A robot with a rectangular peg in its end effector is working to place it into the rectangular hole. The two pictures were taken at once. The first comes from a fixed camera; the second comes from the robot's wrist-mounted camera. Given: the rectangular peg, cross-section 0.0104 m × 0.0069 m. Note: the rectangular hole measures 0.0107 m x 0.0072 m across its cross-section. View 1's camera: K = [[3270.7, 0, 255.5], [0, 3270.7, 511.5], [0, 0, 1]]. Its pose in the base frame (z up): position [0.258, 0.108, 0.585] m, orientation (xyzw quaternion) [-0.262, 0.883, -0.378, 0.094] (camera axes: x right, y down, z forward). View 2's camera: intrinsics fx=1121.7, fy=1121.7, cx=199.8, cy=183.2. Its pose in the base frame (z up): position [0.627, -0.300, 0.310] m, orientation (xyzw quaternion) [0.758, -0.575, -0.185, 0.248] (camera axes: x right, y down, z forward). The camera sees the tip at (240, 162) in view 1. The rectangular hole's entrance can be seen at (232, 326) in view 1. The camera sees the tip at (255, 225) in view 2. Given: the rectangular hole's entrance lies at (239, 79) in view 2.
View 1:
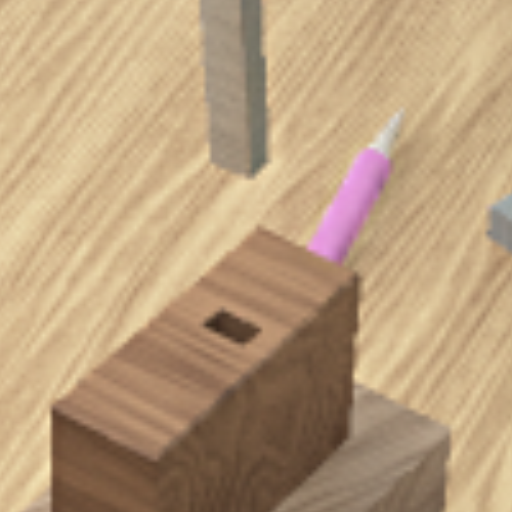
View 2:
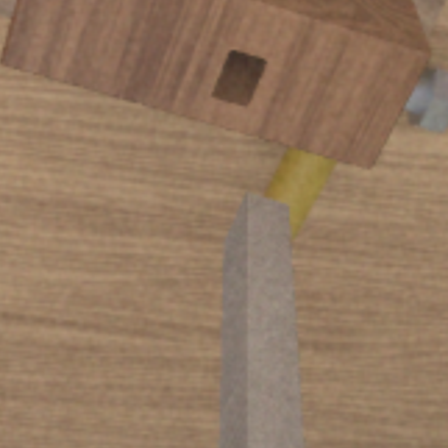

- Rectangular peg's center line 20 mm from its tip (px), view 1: (235, 82)
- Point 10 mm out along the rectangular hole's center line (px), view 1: (234, 290)
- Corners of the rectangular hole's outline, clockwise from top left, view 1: (202, 325), (222, 307), (263, 328), (243, 346)
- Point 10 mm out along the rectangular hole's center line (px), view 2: (241, 109)
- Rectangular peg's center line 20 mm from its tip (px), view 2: (257, 308)
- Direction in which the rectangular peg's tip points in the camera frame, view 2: [0.03, -0.53, 0.85]
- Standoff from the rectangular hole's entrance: 43.0 mm
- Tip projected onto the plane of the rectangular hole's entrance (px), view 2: (245, 79)
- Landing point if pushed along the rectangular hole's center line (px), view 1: (234, 323)
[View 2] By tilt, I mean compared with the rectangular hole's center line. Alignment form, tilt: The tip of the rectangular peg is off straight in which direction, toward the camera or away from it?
The tip is off straight by 4° away from the camera.
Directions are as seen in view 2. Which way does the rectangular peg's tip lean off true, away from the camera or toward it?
Away
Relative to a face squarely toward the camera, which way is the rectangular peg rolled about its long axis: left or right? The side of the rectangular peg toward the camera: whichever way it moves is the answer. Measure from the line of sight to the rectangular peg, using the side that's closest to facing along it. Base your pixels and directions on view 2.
Right
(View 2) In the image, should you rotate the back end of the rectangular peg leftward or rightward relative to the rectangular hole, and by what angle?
Rightward, 2°
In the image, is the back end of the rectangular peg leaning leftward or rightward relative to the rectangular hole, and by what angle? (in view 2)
Leftward, 2°
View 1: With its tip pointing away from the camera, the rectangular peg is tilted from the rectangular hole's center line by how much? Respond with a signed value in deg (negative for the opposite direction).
1
